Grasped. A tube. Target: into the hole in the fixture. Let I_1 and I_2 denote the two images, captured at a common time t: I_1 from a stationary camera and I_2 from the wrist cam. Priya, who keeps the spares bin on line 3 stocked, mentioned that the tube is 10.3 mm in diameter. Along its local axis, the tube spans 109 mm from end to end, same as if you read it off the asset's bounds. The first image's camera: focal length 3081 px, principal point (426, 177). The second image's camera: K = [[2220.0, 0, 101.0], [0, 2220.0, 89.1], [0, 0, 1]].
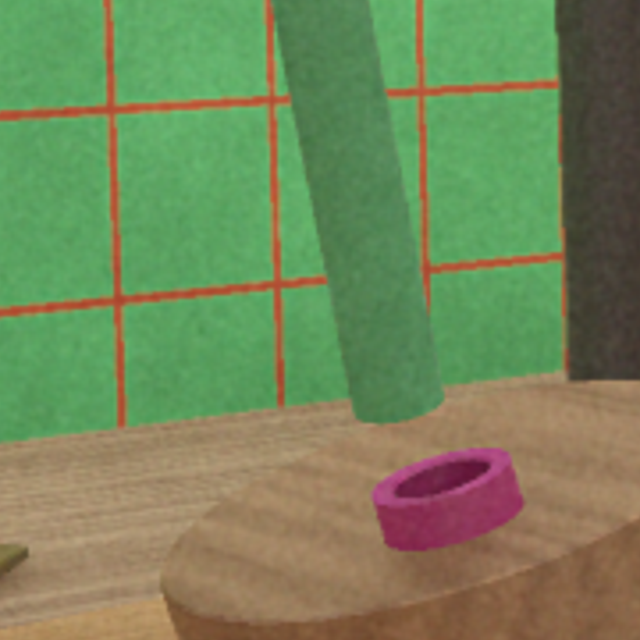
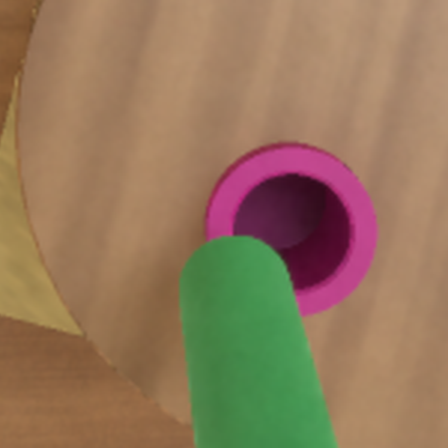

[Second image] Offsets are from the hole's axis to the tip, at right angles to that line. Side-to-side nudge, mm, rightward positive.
6 mm

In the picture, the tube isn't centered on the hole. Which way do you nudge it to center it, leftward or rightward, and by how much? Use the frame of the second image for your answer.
Rightward, 6 mm

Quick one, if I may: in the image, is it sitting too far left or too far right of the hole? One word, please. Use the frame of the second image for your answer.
left

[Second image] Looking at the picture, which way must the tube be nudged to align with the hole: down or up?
Up

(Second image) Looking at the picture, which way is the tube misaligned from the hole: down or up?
Down

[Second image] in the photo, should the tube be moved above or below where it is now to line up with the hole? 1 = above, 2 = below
1

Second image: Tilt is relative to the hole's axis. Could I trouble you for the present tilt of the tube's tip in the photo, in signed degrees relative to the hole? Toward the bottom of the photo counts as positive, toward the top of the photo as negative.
-7.1°
